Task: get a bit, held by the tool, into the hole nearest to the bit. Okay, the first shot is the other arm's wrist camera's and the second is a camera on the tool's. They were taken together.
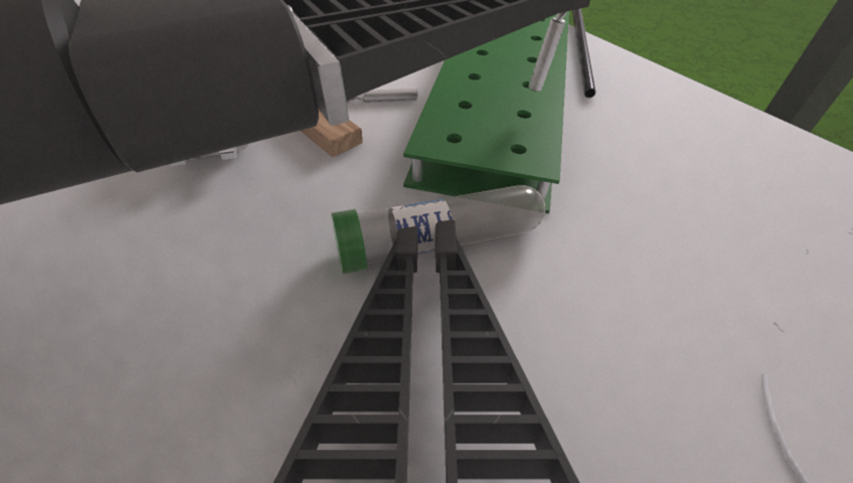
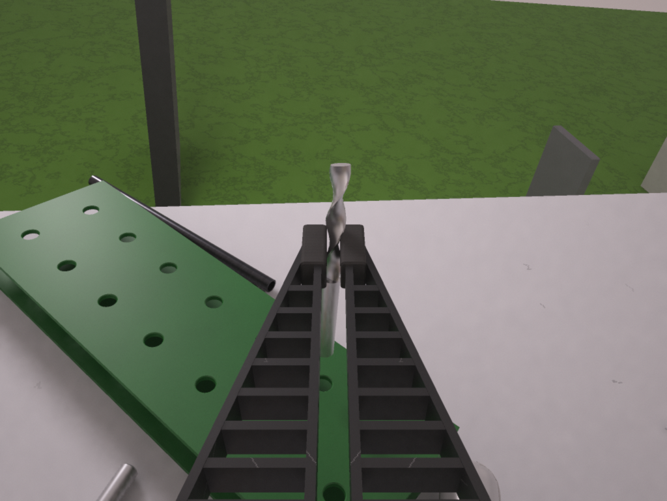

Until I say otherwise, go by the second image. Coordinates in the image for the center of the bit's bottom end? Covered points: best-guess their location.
(324, 352)

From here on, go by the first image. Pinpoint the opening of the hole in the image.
(524, 114)

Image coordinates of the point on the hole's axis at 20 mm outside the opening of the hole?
(532, 76)

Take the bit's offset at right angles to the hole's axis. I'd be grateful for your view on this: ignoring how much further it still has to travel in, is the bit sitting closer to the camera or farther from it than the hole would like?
farther

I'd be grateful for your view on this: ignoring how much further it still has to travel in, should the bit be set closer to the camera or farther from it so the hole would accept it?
closer

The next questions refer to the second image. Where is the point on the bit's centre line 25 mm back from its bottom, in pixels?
(329, 294)

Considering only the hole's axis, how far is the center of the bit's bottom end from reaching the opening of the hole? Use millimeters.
12.3 mm

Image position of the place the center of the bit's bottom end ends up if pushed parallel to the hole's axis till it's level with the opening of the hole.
(320, 374)

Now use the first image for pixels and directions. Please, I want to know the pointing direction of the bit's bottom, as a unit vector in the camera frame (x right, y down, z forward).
[-0.18, 0.74, 0.65]

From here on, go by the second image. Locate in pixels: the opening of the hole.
(322, 383)

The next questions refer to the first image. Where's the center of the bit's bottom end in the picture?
(534, 89)

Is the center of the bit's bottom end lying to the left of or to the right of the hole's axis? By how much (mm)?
2.2 mm right

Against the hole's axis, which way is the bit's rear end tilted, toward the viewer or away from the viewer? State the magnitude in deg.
8° away

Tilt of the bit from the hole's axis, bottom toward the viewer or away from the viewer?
Toward

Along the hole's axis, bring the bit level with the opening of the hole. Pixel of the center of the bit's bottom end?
(529, 111)

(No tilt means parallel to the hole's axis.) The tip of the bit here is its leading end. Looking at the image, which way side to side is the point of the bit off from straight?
Left

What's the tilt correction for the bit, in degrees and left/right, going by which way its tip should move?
6° right

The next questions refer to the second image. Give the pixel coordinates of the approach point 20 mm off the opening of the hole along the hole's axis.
(328, 346)

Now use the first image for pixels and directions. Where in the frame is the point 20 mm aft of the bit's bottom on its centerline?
(549, 47)

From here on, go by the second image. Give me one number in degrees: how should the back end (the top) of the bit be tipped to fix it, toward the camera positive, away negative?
+10°

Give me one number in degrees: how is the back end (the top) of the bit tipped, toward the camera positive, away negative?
-10°
